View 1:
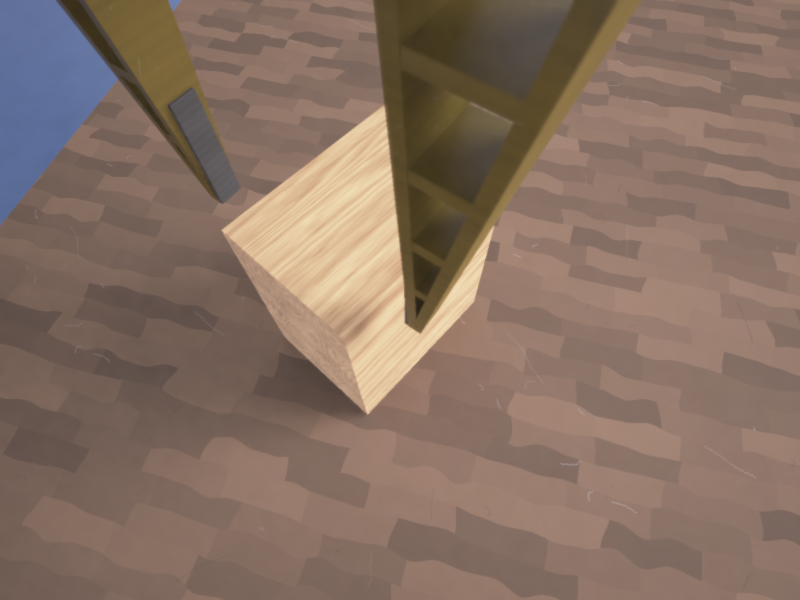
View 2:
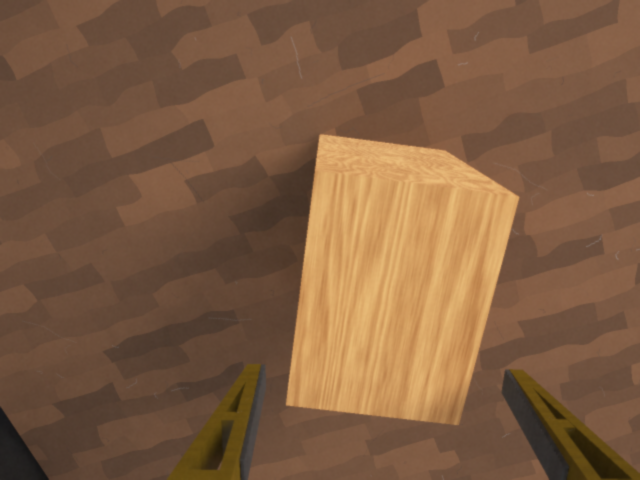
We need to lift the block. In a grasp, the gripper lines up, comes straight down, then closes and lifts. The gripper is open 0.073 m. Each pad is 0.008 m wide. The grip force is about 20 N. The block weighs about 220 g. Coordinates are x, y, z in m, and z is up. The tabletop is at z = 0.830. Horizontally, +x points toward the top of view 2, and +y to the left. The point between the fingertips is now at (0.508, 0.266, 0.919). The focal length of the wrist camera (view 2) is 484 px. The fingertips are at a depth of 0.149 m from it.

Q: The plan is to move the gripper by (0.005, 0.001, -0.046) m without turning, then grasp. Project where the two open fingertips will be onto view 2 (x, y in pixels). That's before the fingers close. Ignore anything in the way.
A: (276, 297) and (461, 300)

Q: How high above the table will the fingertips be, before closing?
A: 0.043 m

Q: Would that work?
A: Yes.

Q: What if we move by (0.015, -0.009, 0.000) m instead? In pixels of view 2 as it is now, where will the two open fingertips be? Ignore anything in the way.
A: (295, 332) and (541, 337)

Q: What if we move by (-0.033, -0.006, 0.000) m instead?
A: (288, 461) and (510, 466)
